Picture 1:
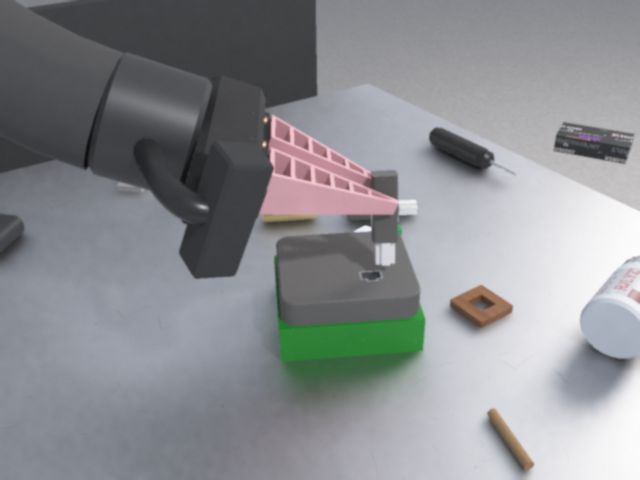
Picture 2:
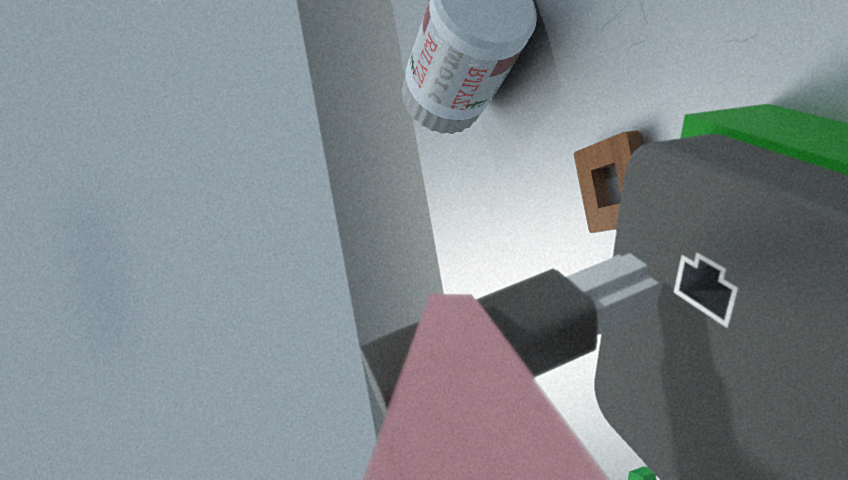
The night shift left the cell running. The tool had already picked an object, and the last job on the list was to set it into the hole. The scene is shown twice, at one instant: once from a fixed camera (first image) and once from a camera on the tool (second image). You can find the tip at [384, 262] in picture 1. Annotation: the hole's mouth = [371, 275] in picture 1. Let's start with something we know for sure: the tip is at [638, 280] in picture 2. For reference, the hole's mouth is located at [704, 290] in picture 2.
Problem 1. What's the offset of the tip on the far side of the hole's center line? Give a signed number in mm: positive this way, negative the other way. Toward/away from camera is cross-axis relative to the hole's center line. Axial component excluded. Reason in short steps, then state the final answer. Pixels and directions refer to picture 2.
Picture 2: tip at [638, 280], hole at [704, 290]
Picture 1: tip at [384, 262], hole at [371, 275]
Let g be the gap along the axis, d the offset away from picture 2's camera, and s the offset downward in picture 2
s ≈ -4.8 mm
In picture 2 it looks 10.9 mm out along the axis: 0.74 g + 0.68 d + 0.02 s = 10.9
In picture 1 it looks 8.2 mm across the axis (right is positive): 0.66 d - 0.75 s = 8.2
Solving: g = 8.5 mm, d = 7.0 mm
Final answer: +7.0
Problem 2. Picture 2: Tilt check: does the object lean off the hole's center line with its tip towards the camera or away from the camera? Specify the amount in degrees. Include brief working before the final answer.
If it were straight, the object would be seen about 53° from end-on
It's seen about 59° from end-on
Its back end leans 59 - 53 = 6° away from the camera, so its tip points towards the camera
Final answer: towards, 6 degrees
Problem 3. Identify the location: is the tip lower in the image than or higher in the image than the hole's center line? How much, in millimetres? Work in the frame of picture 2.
higher, 4.8 mm
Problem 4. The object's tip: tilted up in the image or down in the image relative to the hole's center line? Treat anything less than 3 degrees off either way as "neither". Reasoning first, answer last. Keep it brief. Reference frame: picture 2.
Tip at [638, 280]
50 mm back along its center line: [410, 377]
If it were straight, that would be at [404, 336]
The difference has a component of 41.6 px down in the image
At about 5.72 px/mm, that's 41.6 / 5.72 = 7.3 mm
Its back end leans asin(7.3 / 50) = 8° that way, so its tip points up in the image
Final answer: up
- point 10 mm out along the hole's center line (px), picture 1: [371, 261]
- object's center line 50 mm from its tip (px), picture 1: [384, 184]
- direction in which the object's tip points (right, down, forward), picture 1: [0.04, 0.93, 0.37]
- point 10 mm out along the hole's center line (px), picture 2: [662, 300]
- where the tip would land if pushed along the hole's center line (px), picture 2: [672, 272]
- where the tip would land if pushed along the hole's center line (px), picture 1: [384, 273]
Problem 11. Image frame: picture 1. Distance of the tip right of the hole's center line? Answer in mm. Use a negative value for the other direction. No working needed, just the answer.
+8.1
